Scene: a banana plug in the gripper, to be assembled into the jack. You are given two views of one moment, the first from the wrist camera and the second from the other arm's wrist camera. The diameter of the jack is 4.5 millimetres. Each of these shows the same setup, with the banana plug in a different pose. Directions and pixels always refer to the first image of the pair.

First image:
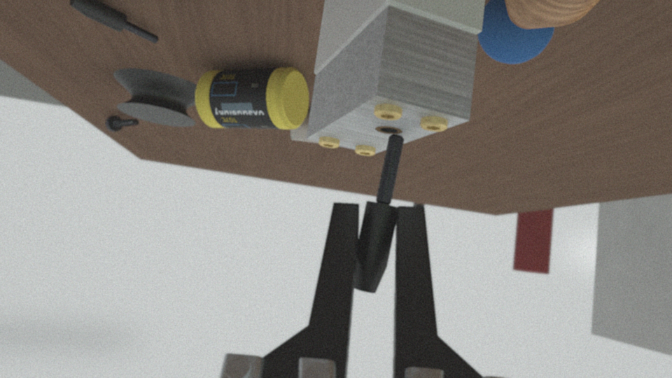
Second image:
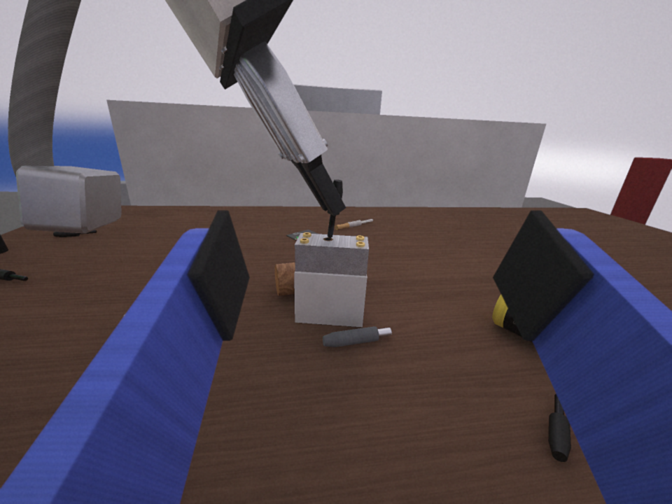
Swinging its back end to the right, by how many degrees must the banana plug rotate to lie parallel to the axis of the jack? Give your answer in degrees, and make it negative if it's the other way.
5

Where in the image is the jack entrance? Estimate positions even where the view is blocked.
[388, 130]

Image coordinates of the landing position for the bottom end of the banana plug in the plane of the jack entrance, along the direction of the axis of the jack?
[397, 133]

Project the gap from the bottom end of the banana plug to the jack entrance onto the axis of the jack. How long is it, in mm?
0.6 mm

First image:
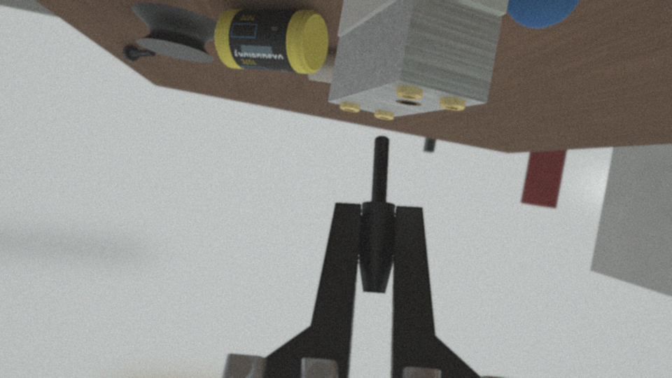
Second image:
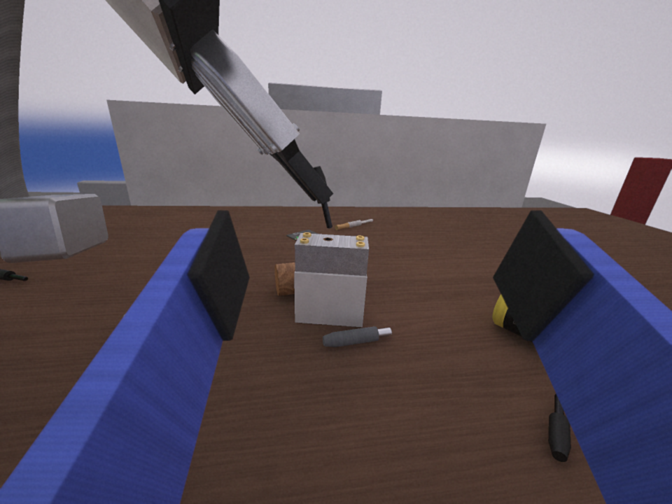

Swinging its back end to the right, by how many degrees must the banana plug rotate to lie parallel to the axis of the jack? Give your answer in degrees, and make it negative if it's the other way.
-7

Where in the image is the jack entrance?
[408, 102]

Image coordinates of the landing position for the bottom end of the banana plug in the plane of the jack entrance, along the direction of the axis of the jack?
[388, 99]

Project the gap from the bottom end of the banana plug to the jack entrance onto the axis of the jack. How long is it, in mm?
10.2 mm

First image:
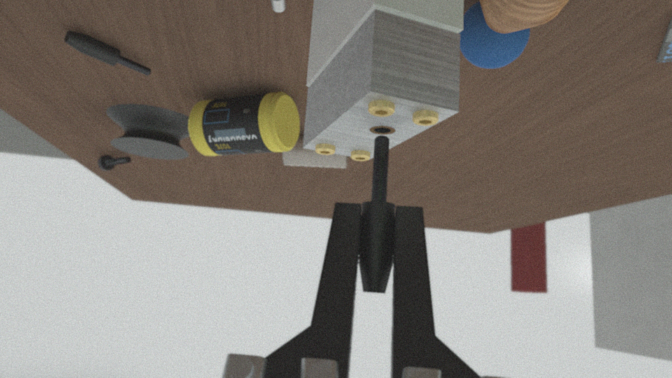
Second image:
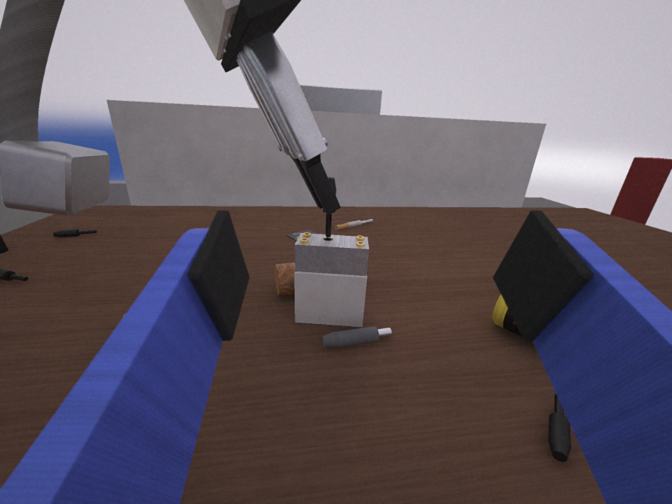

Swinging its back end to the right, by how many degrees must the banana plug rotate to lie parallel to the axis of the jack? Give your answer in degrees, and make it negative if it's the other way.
0

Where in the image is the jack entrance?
[382, 130]

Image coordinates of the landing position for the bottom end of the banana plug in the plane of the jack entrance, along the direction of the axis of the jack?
[382, 130]

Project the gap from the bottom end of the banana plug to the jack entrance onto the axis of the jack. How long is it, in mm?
1.9 mm
